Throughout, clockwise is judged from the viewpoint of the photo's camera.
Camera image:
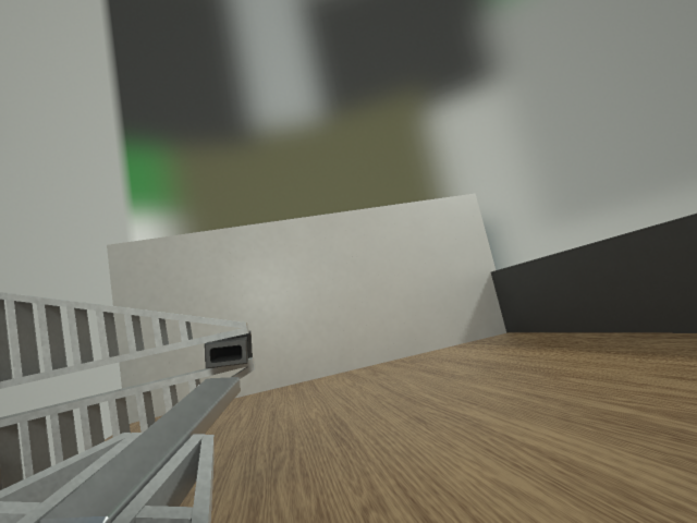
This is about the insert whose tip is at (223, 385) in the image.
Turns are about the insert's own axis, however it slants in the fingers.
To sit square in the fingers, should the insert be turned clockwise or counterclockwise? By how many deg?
clockwise, 4°
